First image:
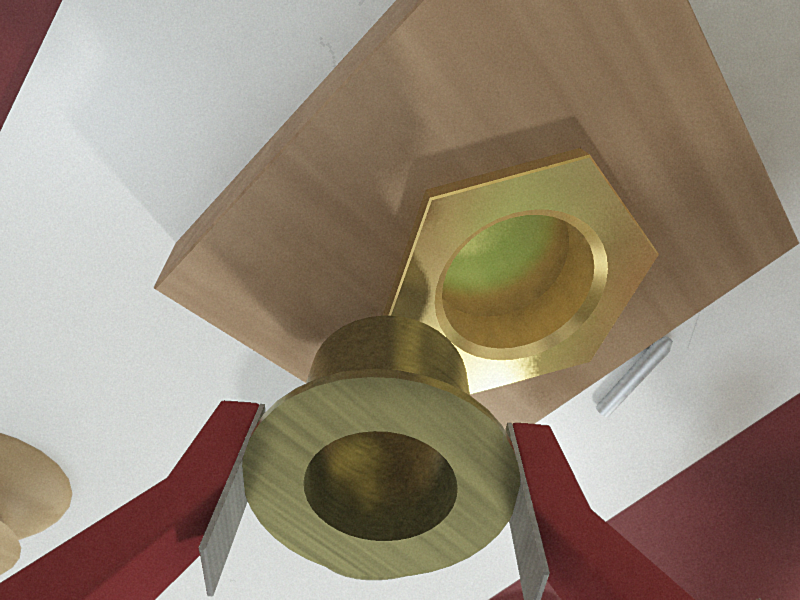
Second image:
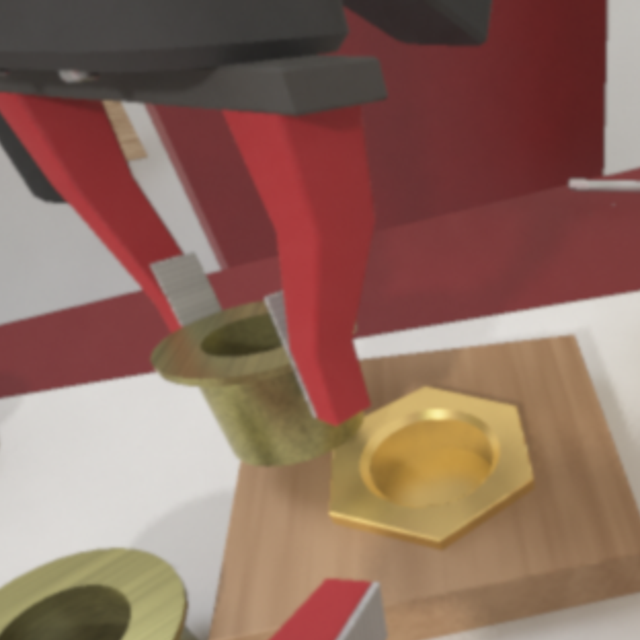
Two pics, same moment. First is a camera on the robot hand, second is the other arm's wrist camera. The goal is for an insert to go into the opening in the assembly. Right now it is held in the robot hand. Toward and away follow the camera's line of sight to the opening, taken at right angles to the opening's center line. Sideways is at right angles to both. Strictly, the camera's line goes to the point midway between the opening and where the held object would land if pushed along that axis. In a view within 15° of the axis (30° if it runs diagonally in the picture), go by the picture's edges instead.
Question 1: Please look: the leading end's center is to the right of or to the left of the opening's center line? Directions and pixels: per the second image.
Left

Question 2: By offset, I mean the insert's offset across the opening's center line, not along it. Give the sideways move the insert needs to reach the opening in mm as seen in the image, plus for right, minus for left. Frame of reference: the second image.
+29.6 mm

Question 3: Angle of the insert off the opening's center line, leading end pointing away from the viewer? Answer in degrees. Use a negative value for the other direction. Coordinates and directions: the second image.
-11.5

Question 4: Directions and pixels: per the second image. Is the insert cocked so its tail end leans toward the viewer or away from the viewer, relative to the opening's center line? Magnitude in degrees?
11.5° away
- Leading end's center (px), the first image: (388, 383)
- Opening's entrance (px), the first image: (521, 292)
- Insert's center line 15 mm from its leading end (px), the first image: (384, 433)
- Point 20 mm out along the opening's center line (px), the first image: (559, 351)
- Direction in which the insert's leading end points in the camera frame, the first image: [0.03, -0.47, 0.88]
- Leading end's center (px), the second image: (300, 429)
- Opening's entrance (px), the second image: (431, 454)
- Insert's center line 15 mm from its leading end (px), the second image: (278, 380)
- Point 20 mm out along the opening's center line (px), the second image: (417, 401)
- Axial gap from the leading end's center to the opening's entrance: 8.0 mm
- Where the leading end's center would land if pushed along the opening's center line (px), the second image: (309, 449)
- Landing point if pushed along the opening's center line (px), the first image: (384, 359)

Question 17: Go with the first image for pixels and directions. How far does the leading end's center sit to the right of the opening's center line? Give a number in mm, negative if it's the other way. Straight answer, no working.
-33.3

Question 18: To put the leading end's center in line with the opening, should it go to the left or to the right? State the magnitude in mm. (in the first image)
33.3 mm right
